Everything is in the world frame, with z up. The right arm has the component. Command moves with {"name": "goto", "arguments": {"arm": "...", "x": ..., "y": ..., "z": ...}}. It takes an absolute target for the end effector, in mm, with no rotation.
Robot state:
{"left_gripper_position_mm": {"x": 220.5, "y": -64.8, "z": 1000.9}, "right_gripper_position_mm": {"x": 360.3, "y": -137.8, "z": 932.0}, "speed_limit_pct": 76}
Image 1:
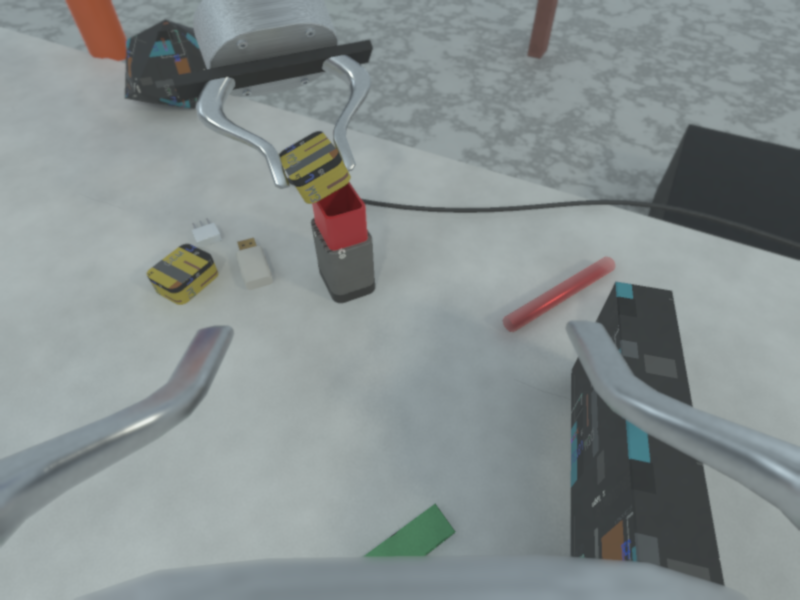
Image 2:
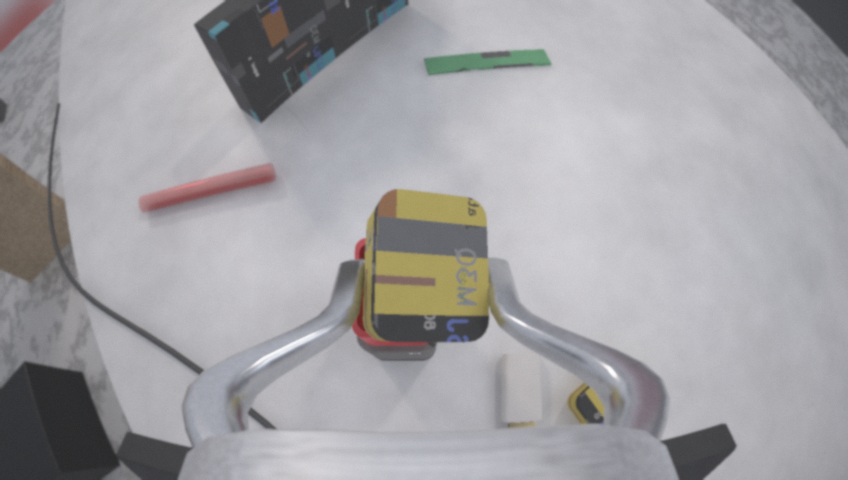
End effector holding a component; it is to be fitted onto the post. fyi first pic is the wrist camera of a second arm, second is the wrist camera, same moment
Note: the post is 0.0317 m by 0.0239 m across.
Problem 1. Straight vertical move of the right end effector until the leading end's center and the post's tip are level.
{"name": "goto", "arguments": {"arm": "right", "x": 360.3, "y": -137.8, "z": 917.5}}
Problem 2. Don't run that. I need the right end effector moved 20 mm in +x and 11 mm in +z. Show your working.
Now at {"x": 360.3, "y": -137.8, "z": 932.0}
Move by {"x": 20.0, "y": 0.0, "z": 11.0}
x: 360.3 + 20.0 = 380.3
y: -137.8 + 0.0 = -137.8
z: 932.0 + 11.0 = 943.0
So: {"name": "goto", "arguments": {"arm": "right", "x": 380.3, "y": -137.8, "z": 943.0}}
